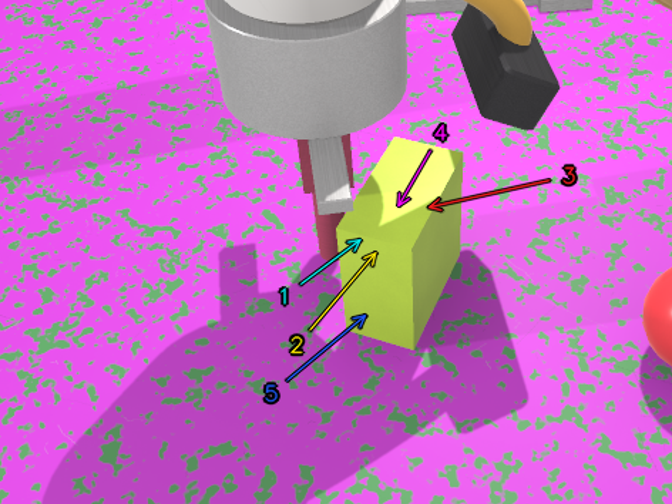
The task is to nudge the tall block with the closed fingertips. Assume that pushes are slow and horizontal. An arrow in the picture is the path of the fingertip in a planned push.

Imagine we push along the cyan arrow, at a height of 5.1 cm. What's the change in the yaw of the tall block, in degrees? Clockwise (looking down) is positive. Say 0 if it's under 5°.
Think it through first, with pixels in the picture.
The push goes from (300, 284) to (360, 240).
In the picture, it goes mostly right.
The center of mass is at (404, 242). Projected to the push's height, it's at (403, 205).
The push's line passes through the center of mass.
Pushing right, through the center of mass, slides it with almost no turn.
Answer: 0
